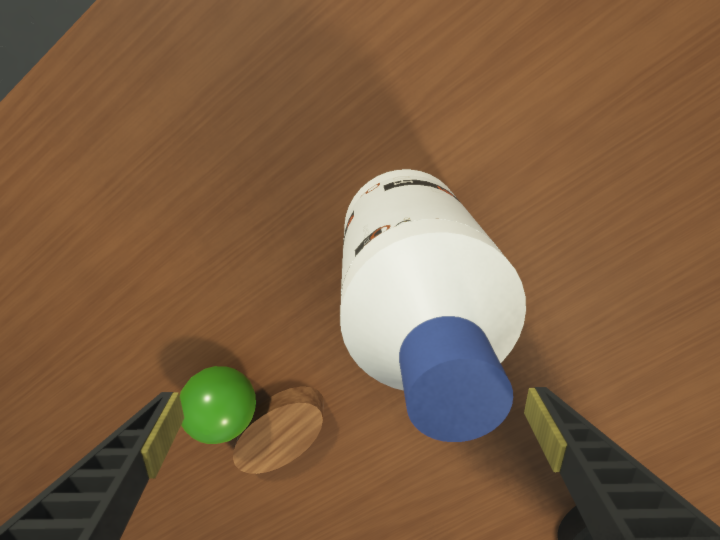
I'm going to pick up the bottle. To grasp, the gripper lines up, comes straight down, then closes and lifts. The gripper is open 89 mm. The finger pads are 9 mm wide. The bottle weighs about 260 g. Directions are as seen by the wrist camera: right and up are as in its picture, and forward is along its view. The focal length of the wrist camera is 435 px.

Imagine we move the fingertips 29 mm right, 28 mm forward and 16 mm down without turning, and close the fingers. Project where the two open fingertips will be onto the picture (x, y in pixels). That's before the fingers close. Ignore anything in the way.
[306, 428] and [581, 424]

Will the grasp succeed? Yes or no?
No

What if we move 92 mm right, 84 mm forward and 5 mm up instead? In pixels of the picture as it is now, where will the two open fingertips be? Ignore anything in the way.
[461, 334] and [656, 332]

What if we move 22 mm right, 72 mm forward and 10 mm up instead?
[304, 329] and [513, 326]

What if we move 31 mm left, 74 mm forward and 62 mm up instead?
[181, 206] and [389, 204]

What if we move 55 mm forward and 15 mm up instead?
[240, 321] and [471, 319]
